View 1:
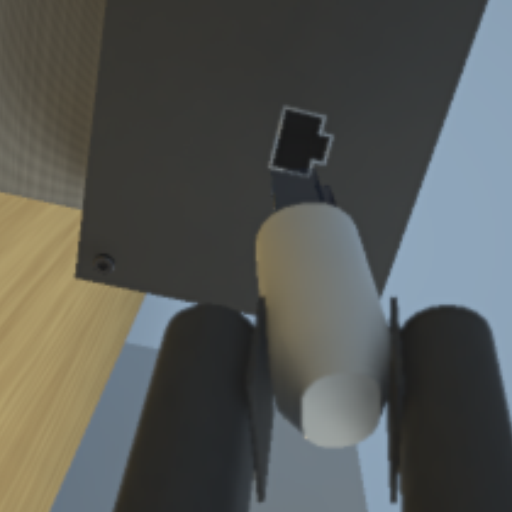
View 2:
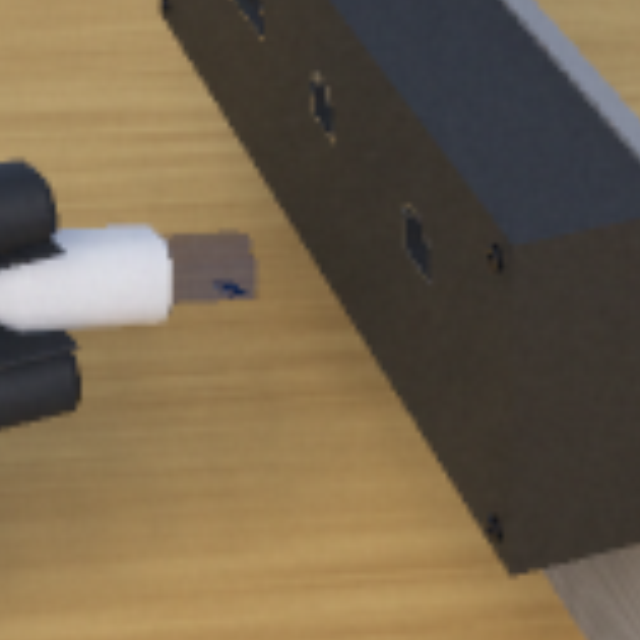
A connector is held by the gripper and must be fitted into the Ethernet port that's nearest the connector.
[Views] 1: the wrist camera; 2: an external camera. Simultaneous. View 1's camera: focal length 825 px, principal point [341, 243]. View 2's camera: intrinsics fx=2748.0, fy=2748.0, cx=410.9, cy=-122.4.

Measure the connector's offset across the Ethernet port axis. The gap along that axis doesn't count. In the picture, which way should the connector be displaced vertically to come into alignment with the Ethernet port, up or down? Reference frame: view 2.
Down
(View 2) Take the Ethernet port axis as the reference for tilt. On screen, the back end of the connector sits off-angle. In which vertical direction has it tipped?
Up
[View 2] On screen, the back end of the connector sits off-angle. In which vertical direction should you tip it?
Down
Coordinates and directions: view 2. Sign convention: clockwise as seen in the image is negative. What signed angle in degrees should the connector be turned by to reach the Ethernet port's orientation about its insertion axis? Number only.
-15
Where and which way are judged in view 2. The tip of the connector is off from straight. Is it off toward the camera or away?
away
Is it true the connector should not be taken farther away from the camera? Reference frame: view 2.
Yes
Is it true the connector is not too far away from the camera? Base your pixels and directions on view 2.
No
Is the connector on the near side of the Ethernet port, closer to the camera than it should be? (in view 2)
No
